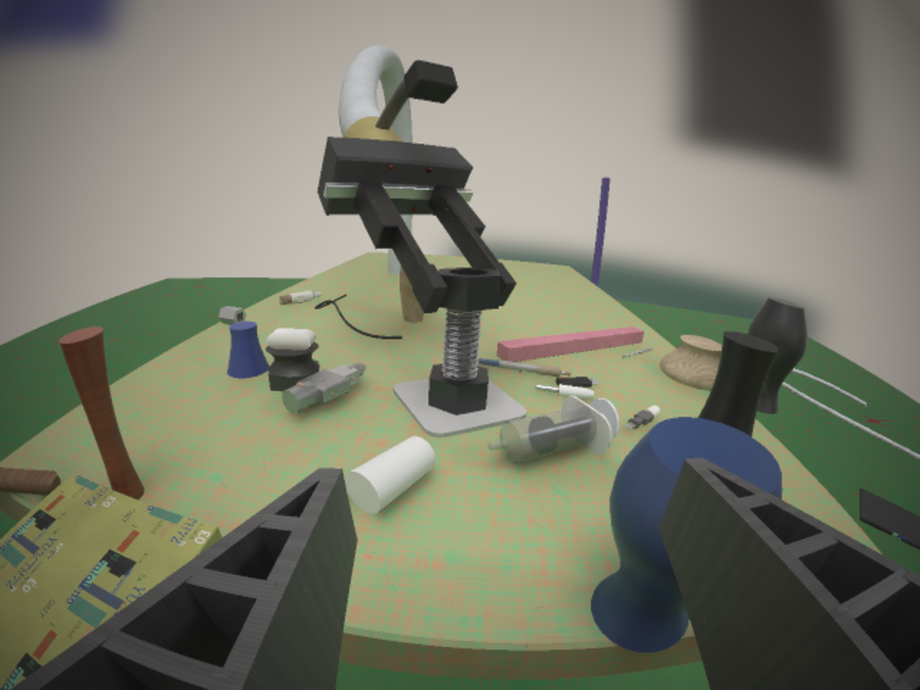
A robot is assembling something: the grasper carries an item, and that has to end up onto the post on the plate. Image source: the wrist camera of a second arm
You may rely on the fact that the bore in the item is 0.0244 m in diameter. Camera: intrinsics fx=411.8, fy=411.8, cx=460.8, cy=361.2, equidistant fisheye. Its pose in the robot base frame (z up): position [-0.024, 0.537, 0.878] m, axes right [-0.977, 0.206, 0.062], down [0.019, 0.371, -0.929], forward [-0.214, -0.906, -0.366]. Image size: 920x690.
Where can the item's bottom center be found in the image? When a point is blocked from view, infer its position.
[468, 303]
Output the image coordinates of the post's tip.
[463, 308]
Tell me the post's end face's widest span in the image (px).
34
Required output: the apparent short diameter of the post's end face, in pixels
8
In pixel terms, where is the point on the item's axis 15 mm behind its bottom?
[468, 280]
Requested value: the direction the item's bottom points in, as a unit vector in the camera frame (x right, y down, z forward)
[-0.02, 0.93, 0.36]
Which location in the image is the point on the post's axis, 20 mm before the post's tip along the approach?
[465, 277]
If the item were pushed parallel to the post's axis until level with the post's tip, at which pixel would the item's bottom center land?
[467, 308]
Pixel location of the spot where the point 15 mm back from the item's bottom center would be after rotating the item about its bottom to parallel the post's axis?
[469, 280]
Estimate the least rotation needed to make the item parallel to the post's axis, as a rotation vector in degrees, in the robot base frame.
[-1, -2, 0]
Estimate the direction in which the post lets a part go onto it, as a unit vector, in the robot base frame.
[0.00, 0.00, -1.00]
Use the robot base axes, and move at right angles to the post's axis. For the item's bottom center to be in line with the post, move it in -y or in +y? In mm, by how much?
Unclear from this view: probably between 1 mm -y and 11 mm +y. I'd look again from closer, or from another side.
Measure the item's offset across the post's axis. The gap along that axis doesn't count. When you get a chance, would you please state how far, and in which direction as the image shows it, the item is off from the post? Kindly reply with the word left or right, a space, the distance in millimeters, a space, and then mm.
right 2 mm
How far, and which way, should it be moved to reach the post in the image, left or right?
2 mm left
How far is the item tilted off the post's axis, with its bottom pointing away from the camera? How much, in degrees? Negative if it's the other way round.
-0.1
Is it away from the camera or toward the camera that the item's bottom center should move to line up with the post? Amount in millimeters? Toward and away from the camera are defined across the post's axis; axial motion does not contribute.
Can't tell exactly from this view: somewhere between 6 mm toward and 10 mm away. I'd look again from closer, or from another side.
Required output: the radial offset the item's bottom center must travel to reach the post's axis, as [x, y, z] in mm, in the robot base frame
[2.7, 1.0, 0.0]
